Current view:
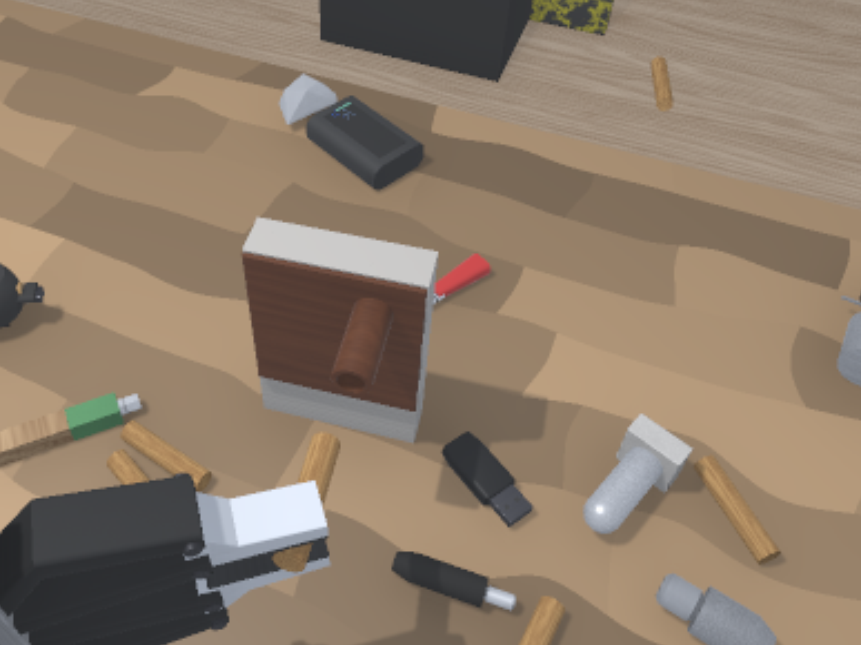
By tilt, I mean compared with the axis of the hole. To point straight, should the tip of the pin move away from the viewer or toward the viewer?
toward
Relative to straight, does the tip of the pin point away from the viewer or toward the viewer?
away
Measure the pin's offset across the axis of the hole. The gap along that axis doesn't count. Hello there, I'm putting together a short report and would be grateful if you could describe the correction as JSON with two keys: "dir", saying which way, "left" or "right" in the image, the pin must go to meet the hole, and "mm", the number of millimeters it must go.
{"dir": "right", "mm": 1.8}
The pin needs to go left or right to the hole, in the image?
Right
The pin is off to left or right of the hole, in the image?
Left
